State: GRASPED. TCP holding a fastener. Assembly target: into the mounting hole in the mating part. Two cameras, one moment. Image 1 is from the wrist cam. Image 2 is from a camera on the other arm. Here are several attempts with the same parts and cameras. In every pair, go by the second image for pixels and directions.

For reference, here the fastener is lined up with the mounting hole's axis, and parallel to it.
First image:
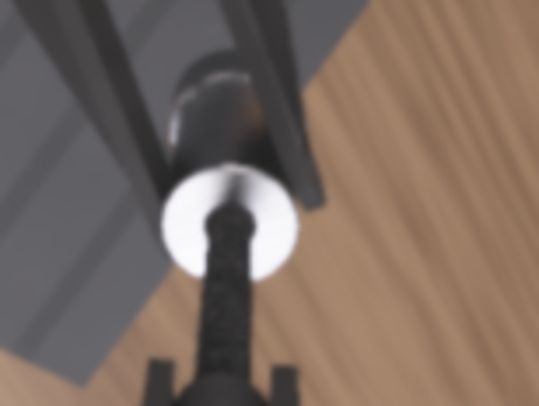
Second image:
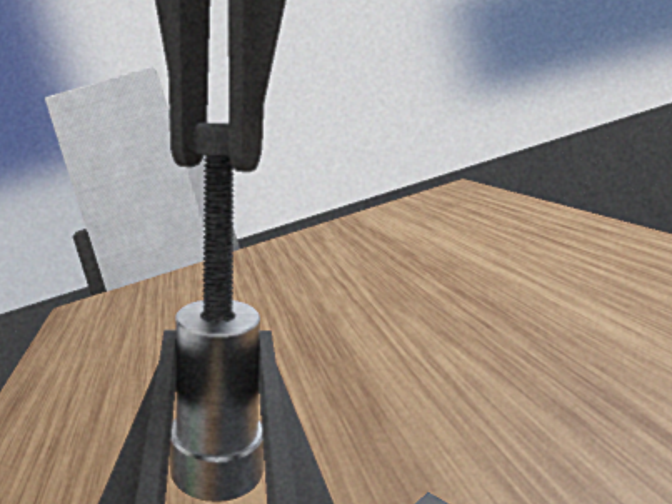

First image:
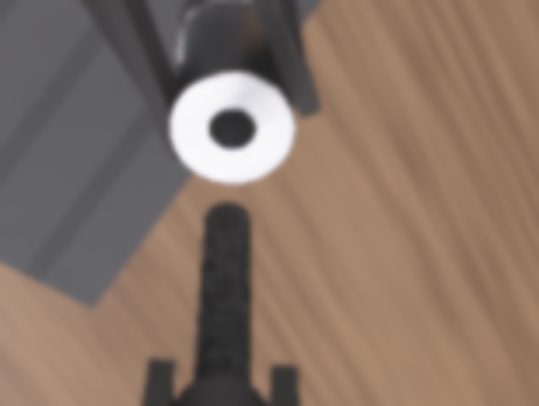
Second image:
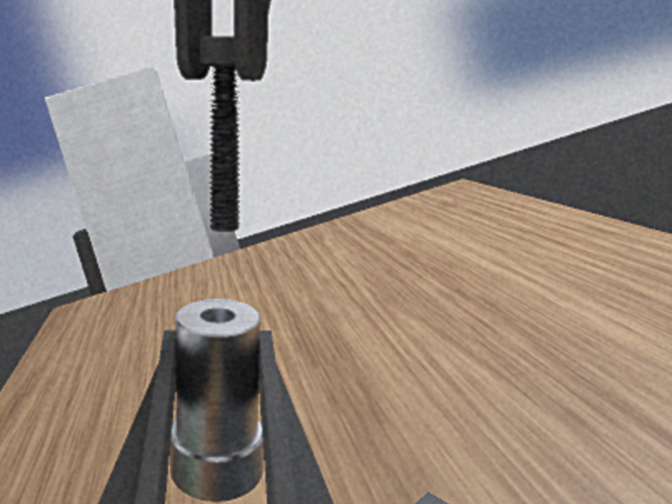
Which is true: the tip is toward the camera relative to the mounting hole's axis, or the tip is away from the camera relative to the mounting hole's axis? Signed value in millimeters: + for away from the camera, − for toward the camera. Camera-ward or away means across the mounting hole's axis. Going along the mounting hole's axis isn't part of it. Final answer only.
+3.6

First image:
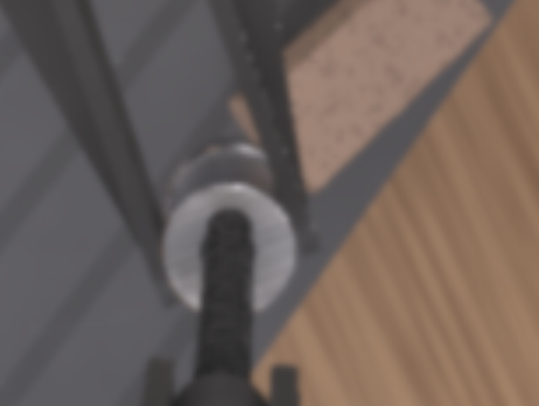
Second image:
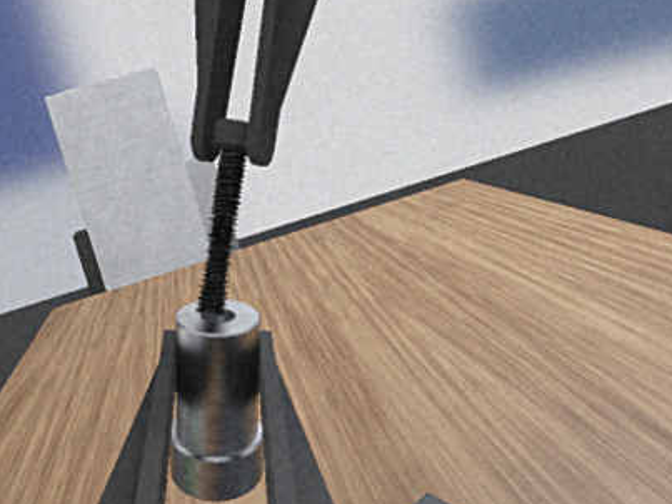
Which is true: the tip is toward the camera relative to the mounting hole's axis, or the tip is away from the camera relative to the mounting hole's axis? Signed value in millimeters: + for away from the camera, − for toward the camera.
-4.0
